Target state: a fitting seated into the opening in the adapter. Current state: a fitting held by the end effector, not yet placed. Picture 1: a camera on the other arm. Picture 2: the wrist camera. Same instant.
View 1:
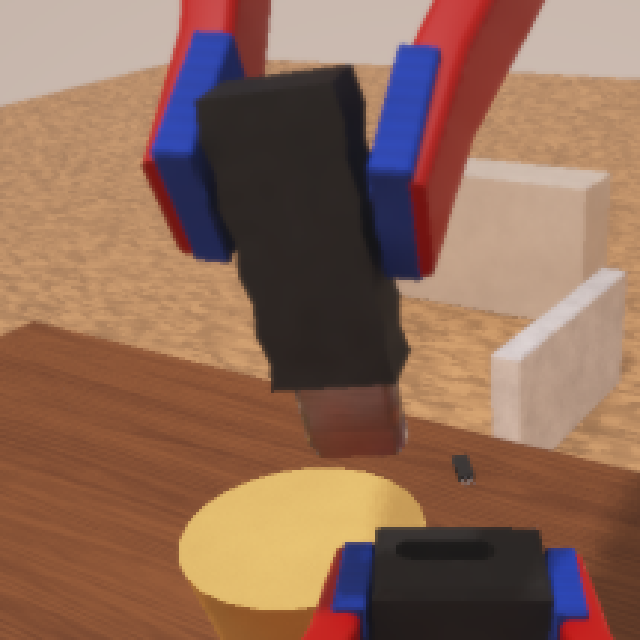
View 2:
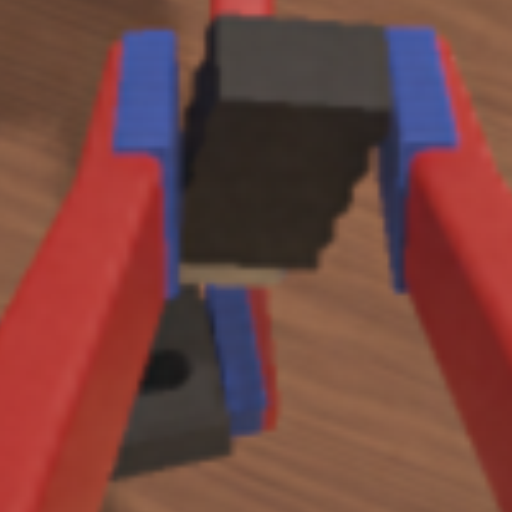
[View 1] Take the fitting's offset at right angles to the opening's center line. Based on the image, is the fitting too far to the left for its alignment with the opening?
Yes

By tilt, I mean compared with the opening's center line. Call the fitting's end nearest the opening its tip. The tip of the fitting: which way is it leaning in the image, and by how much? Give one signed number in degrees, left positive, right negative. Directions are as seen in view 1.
-10°

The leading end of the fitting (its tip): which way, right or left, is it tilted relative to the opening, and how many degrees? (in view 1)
Right, 10°

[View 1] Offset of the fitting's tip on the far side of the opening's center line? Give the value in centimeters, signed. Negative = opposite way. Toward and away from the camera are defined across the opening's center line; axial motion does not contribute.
-0.45

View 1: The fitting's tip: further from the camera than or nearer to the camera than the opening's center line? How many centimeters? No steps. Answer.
nearer, 0.45 cm

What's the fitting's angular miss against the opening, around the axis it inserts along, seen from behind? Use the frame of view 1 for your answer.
11 degrees clockwise
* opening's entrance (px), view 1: [445, 549]
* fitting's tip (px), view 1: [360, 451]
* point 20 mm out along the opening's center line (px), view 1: [449, 452]
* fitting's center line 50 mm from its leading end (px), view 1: [283, 118]
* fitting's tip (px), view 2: [221, 271]
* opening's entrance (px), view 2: [128, 378]
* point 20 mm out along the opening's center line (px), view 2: [118, 332]
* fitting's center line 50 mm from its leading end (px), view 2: [296, 81]
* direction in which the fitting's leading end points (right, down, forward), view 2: [-0.17, 0.49, 0.85]
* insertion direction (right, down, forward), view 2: [0.00, 0.46, 0.89]
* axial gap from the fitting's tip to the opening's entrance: 2.25 cm
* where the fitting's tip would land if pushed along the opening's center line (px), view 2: [223, 328]
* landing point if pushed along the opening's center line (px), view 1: [362, 563]

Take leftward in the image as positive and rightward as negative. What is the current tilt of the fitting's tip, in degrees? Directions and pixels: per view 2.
10°

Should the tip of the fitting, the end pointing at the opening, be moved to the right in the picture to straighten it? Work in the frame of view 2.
Yes
